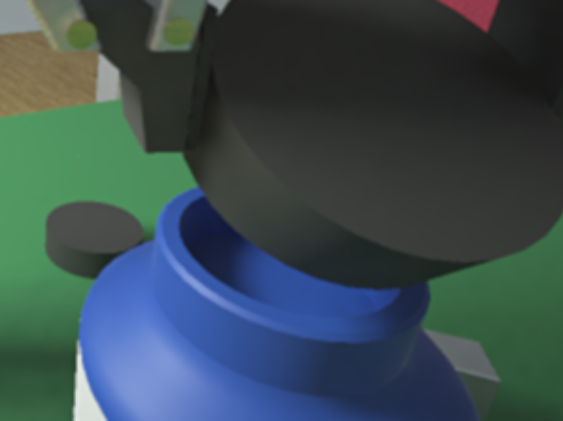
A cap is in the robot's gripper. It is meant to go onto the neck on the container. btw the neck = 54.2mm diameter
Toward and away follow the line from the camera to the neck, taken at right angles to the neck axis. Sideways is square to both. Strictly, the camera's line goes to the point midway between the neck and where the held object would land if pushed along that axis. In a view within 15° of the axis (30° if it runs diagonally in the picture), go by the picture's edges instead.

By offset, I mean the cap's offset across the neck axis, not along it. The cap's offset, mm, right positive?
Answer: 2.1 mm

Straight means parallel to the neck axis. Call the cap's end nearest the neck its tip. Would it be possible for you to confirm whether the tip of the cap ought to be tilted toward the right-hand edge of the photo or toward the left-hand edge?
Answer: It ought to be tilted toward the right-hand edge.

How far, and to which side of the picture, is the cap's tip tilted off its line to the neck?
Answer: 23° to the left

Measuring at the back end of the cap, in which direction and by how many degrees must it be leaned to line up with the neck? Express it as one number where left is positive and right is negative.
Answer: +23°

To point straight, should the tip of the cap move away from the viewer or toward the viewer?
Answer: toward

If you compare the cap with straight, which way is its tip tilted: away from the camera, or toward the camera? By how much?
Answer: Away from the camera, 27 degrees

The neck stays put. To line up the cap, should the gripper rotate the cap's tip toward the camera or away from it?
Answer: Rotate the tip 27° toward the camera.

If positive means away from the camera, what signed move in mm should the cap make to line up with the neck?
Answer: +3.5 mm

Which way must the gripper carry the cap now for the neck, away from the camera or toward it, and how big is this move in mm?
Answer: Away from the camera, 3.5 mm.
